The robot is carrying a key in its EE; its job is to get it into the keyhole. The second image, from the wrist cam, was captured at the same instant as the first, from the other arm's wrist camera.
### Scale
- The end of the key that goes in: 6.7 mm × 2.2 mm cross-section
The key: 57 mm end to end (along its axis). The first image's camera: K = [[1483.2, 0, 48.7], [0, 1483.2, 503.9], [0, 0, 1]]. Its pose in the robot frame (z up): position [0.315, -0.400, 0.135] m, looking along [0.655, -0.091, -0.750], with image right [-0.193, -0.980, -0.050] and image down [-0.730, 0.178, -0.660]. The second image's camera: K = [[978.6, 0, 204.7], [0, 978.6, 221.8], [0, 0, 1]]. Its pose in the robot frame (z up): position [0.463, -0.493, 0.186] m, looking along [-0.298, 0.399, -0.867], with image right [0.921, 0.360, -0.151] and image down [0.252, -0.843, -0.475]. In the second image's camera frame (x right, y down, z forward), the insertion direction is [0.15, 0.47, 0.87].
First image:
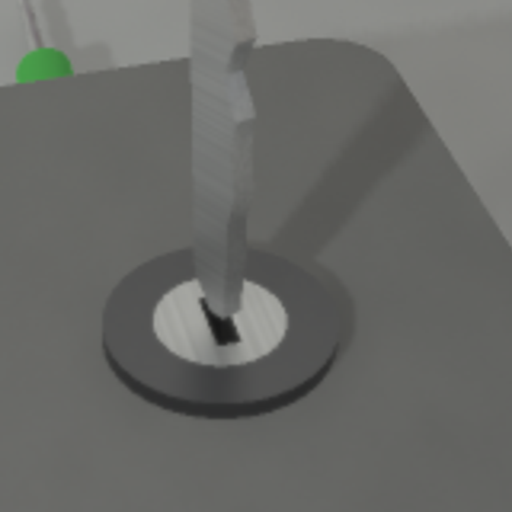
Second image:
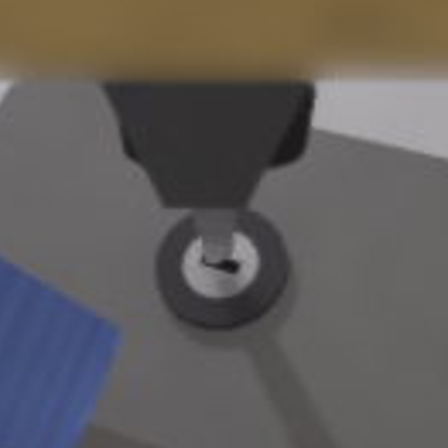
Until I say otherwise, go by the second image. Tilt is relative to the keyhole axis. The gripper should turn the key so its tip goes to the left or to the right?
So the tip goes to the right.

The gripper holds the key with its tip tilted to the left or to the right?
The tip is tilted to the left.

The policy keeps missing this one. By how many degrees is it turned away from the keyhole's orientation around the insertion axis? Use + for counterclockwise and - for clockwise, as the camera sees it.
21°

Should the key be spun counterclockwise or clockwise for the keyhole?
Clockwise

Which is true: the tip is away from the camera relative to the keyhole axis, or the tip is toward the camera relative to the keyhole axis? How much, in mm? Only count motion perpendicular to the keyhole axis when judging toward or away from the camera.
away, 0.5 mm

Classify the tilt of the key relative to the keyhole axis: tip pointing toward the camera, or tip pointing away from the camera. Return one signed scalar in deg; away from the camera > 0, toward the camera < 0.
+6

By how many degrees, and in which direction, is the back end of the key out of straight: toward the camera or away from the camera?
6°, toward the camera
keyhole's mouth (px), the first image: (219, 320)
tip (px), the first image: (225, 310)
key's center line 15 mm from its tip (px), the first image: (224, 164)
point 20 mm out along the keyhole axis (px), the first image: (228, 145)
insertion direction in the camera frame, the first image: [0.05, 0.66, 0.75]
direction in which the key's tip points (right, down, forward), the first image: [0.08, 0.77, 0.63]
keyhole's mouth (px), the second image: (220, 263)
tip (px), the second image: (212, 256)
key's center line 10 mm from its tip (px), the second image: (212, 231)
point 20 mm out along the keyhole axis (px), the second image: (202, 205)
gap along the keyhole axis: 2.2 mm
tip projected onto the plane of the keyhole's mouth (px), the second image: (214, 262)
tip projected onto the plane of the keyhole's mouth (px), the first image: (224, 327)

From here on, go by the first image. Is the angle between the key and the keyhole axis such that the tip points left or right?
right

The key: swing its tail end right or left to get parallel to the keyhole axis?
right

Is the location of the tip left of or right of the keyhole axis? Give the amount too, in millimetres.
right, 0.5 mm

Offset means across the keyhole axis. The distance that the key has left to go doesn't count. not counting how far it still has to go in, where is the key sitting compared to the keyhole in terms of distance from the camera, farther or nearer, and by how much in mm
nearer, 1.0 mm
